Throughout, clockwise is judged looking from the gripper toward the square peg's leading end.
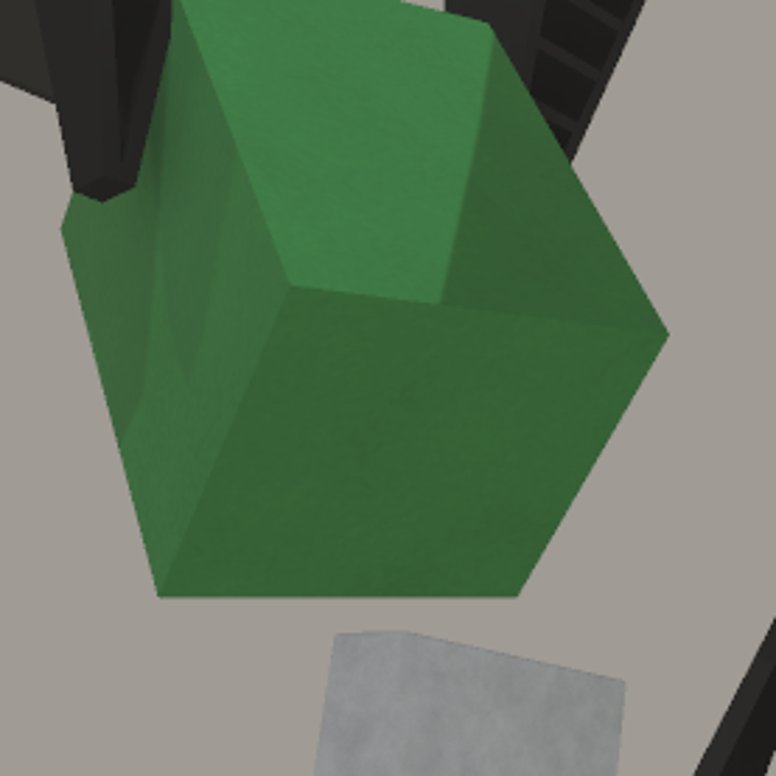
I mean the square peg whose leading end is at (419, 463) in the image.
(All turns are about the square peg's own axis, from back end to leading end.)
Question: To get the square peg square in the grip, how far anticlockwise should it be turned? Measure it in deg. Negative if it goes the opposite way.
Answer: 14.8
